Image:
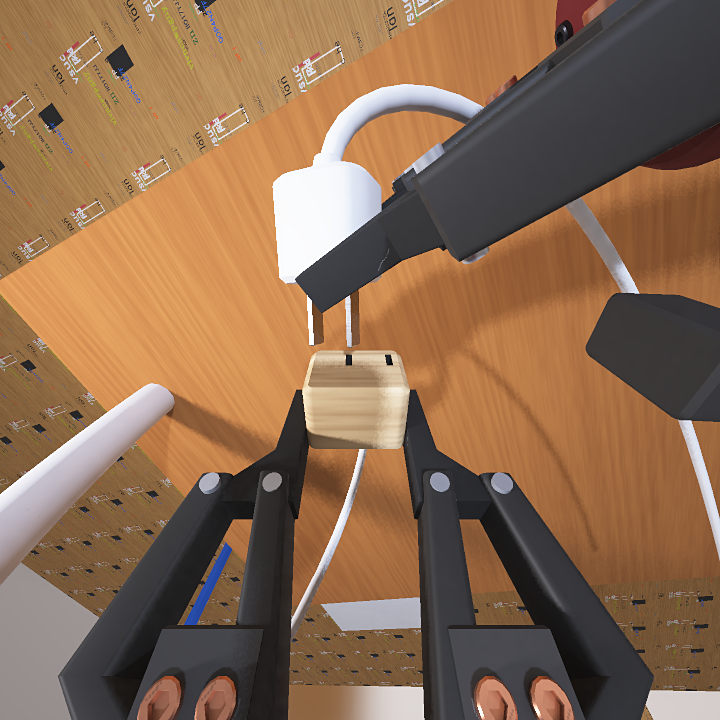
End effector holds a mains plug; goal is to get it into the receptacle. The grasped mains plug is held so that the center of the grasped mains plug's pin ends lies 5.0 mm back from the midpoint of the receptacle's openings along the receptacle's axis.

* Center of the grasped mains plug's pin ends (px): (334, 345)
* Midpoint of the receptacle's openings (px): (368, 360)
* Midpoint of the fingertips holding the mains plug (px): (322, 276)
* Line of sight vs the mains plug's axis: 81°
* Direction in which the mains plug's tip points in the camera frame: [0.03, 0.98, 0.19]
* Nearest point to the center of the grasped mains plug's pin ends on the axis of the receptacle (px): (369, 346)
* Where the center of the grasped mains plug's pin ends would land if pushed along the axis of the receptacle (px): (335, 359)
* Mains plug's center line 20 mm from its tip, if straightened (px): (332, 280)
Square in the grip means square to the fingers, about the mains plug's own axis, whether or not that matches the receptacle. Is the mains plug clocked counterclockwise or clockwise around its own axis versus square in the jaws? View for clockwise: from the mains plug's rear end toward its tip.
Clockwise
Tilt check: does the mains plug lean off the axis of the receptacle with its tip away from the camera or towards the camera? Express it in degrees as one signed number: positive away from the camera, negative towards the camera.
-18
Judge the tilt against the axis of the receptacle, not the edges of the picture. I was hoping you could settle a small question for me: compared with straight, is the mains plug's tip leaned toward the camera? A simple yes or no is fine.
Yes
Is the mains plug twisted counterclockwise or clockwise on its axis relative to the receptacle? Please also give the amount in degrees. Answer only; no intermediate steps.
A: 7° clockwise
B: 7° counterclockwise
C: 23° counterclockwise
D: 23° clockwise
D
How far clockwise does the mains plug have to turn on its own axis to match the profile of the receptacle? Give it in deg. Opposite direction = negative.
-23
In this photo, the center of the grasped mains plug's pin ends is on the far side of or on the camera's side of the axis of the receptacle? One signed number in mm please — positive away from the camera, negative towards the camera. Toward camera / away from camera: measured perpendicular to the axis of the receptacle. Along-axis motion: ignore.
0.6
